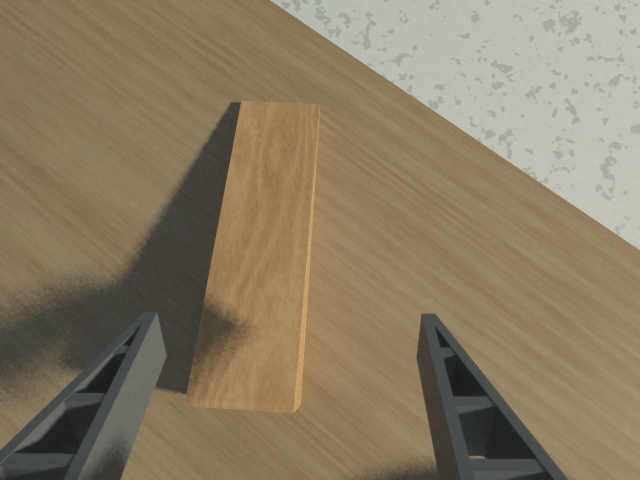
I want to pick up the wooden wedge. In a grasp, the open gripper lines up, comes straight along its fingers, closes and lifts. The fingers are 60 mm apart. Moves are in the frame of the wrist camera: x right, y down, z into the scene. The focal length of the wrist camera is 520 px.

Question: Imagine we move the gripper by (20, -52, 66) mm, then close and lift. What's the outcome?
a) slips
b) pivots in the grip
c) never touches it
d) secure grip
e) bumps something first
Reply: e
